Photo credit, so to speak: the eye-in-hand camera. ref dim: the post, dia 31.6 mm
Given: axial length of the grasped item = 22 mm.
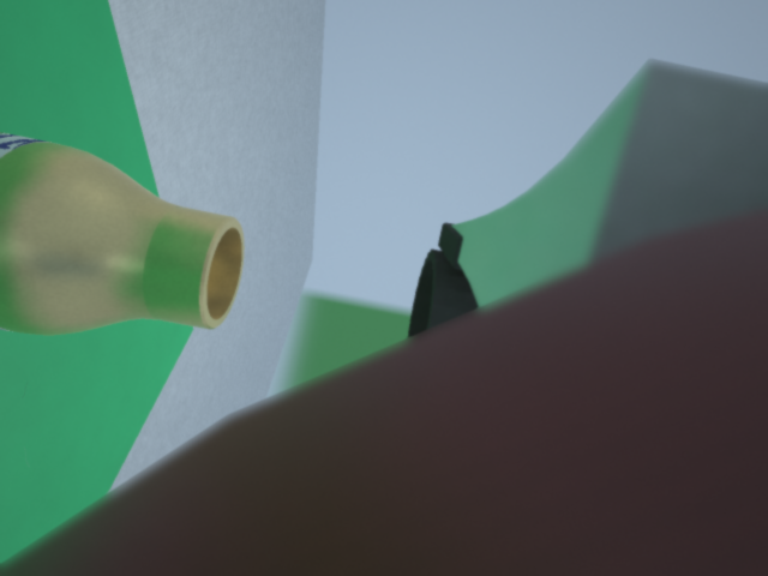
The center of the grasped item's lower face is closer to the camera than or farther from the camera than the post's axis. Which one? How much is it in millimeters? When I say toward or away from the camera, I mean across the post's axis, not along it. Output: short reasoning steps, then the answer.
Leading end at (418, 319), post at (225, 273)
Gap along the axis ≈ 54.4 mm
Pushed straight on, it lands at (218, 281)
Its miss has a component of 6.0 px closer to the camera
Scale that way ≈ 1.21 px/mm
Offset = 6.0 / 1.21 = 5.0 mm
So: 5.0 mm closer

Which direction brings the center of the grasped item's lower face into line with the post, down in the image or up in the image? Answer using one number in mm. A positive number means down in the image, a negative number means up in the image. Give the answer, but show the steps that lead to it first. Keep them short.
Leading end at (418, 319), post at (225, 273)
Gap along the axis ≈ 54.4 mm
Pushed straight on, it lands at (218, 281)
Its miss has a component of 8.7 px down in the image
Scale that way ≈ 3.69 px/mm
Offset = 8.7 / 3.69 = 2.4 mm
So: -2.4

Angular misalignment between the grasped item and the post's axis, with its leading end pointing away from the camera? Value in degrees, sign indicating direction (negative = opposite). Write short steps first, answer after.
If it were straight, the grasped item would be seen about 97° from end-on
It's seen about 98° from end-on
Its back end leans 98 - 97 = 1° farther from the camera, so its leading end points closer to the camera
So: -1

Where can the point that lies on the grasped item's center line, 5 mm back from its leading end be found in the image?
(436, 323)

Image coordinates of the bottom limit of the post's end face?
(214, 327)

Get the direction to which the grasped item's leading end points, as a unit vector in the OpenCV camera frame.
[-0.98, -0.18, -0.05]

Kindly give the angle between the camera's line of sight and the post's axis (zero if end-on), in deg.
72

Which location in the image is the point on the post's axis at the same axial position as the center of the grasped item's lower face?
(418, 311)
